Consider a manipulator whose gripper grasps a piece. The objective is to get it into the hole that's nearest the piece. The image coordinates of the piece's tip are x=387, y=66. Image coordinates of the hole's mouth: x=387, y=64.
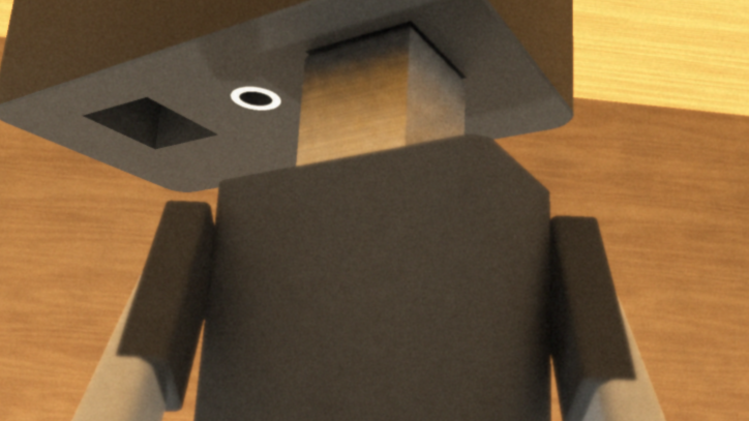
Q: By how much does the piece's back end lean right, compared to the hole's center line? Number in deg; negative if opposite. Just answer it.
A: 0
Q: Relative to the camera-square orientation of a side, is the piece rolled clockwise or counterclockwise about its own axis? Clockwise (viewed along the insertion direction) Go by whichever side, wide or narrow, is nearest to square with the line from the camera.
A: counterclockwise
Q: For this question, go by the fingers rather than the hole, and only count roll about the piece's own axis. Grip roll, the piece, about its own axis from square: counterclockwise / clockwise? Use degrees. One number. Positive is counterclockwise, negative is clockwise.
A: 32
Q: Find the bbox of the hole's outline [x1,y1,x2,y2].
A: [304, 20, 467, 100]
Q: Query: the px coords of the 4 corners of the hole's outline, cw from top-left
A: x=304, y=51, x=411, y=20, x=467, y=77, x=368, y=100
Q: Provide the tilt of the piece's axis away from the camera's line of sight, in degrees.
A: 62
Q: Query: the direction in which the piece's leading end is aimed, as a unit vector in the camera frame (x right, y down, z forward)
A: [0.06, -0.97, 0.24]
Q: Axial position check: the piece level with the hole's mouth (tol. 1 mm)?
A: yes
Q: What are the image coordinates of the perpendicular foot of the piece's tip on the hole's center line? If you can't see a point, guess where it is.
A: x=387, y=66
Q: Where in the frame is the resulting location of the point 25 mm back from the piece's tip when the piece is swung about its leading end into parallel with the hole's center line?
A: x=379, y=200
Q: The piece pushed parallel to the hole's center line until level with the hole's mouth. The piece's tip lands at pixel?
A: x=387, y=65
